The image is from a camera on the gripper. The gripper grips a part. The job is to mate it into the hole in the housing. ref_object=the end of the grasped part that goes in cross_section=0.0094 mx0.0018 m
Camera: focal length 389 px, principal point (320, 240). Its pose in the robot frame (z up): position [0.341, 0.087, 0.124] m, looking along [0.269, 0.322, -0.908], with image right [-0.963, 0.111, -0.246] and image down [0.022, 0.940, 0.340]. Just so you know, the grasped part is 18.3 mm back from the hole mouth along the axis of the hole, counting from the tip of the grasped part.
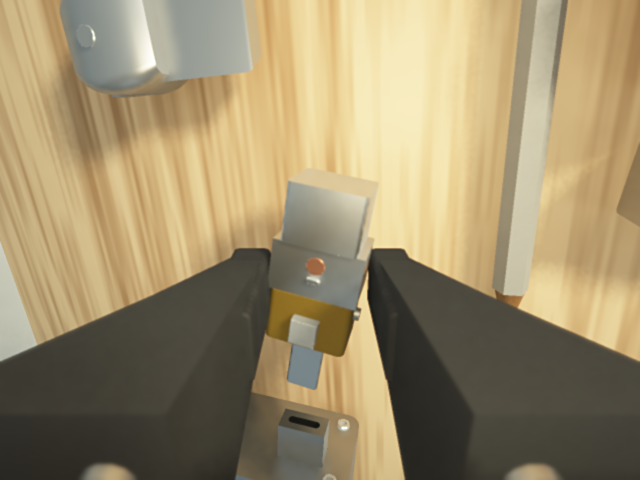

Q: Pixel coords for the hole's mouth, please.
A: (304, 422)

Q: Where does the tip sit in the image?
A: (301, 384)

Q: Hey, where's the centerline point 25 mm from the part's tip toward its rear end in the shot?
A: (314, 311)

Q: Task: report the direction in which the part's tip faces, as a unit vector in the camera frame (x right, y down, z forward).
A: [-0.15, 0.91, 0.38]

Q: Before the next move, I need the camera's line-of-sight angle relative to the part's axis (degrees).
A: 47

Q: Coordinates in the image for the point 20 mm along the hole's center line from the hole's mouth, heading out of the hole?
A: (306, 371)

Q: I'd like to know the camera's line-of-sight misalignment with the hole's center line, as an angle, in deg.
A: 44

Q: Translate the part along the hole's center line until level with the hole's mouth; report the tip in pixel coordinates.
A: (299, 431)

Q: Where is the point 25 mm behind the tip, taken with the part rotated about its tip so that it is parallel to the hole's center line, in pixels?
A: (305, 309)

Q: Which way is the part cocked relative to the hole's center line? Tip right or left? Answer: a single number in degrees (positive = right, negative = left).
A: -6

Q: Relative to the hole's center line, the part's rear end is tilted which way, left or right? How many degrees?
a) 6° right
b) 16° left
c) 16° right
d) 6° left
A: a

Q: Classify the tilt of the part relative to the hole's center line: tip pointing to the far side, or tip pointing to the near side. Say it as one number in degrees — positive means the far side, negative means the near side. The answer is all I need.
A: 1

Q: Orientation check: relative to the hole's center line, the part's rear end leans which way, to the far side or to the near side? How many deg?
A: 1° to the near side

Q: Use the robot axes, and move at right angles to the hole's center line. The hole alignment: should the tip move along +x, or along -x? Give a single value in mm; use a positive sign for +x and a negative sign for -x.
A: -0.3

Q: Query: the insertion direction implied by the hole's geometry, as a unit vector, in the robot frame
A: [0.17, 0.99, 0.00]

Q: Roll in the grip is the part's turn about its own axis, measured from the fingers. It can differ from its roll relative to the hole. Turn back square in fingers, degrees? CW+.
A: -15°

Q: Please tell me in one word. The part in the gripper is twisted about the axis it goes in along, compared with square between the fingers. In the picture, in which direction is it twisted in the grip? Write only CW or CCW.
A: CW

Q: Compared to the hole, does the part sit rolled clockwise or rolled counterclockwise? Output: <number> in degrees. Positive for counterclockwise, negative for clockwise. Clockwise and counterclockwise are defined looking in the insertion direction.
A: -1

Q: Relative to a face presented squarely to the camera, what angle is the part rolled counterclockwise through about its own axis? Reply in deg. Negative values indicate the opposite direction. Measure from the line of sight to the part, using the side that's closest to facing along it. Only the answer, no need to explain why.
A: -11

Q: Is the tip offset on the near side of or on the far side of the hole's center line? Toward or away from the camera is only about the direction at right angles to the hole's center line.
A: Near side

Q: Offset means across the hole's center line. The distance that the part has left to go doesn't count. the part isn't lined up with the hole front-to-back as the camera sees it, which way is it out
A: forward, toward the camera

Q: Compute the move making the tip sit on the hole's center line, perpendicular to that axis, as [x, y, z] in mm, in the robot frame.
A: [-0.3, 0.1, -3.9]

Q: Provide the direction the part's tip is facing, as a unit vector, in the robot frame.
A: [0.26, 0.96, 0.01]

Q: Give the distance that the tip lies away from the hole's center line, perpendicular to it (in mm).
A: 3.9
